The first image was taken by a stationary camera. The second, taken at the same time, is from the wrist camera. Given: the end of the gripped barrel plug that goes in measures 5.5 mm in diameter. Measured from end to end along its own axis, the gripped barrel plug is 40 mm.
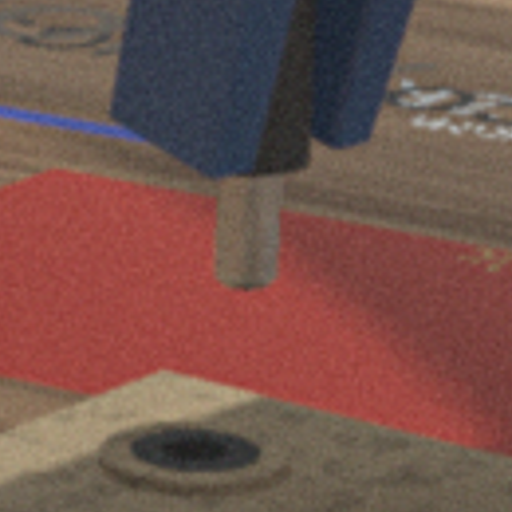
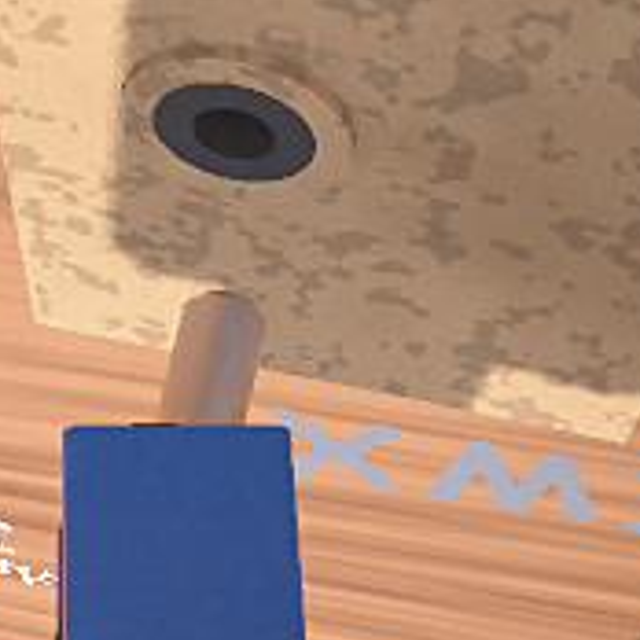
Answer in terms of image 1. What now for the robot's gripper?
Shift the gripped barrel plug 3.8 mm left and 0.9 mm towards the camera. Then guide it straight in.
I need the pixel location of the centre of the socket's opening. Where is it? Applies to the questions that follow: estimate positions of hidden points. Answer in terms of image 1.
(195, 450)
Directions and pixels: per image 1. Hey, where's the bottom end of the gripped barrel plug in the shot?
(245, 284)
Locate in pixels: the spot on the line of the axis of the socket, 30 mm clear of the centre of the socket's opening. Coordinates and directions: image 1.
(206, 116)
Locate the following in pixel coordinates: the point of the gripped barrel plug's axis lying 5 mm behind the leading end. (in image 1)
(247, 228)
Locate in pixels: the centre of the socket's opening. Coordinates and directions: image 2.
(233, 133)
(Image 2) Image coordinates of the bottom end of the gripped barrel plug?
(227, 306)
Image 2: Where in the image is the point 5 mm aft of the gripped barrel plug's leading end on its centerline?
(211, 374)
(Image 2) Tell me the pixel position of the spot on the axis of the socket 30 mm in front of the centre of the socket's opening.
(134, 526)
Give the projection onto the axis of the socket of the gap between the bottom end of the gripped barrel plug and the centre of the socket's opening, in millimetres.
15.1 mm
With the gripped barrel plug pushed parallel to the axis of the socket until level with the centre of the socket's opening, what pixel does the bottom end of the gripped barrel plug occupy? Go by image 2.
(272, 116)
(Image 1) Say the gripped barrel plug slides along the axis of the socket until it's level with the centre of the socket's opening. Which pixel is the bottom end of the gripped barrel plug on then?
(239, 449)
